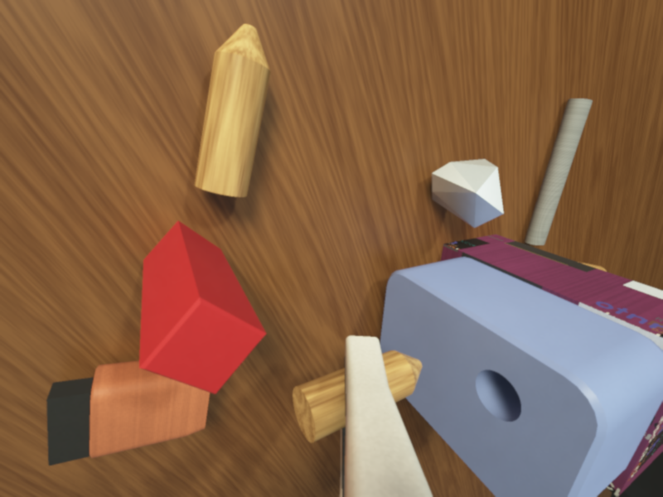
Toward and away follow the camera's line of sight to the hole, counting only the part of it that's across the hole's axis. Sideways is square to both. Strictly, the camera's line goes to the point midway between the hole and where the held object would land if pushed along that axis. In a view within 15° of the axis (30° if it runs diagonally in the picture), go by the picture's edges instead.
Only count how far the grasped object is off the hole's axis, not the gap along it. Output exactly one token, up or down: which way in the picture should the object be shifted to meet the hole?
down
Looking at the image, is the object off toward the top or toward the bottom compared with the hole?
It's off toward the top of the image.
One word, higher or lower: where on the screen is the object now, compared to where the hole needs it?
higher
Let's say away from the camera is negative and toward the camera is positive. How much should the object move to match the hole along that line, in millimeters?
+12.2 mm
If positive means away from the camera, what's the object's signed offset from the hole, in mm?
+12.2 mm
